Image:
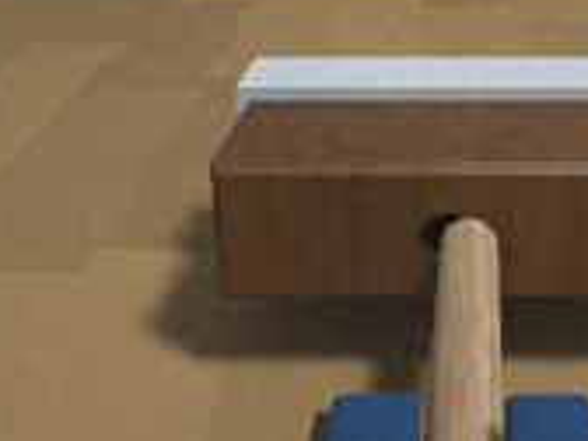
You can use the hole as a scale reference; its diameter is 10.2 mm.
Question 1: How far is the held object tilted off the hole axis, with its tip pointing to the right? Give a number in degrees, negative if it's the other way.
1.2
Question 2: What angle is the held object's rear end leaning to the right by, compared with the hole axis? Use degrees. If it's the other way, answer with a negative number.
-1.2
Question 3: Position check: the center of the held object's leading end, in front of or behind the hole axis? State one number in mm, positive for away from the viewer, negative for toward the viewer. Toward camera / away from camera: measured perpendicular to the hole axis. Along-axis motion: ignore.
0.1
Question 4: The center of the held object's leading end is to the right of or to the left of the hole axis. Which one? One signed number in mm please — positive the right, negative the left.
3.5
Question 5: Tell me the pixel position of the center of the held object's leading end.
(469, 245)
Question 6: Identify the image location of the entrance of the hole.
(448, 240)
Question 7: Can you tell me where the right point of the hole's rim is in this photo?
(478, 241)
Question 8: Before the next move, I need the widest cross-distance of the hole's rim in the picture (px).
60 px
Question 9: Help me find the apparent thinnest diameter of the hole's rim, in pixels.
54 px
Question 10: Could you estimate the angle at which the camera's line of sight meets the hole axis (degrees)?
27.0 degrees
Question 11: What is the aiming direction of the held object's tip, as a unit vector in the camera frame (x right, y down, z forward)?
[0.02, -0.29, 0.96]
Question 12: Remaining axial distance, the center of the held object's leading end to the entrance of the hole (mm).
1.3 mm
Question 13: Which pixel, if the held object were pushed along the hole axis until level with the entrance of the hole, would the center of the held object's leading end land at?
(469, 241)
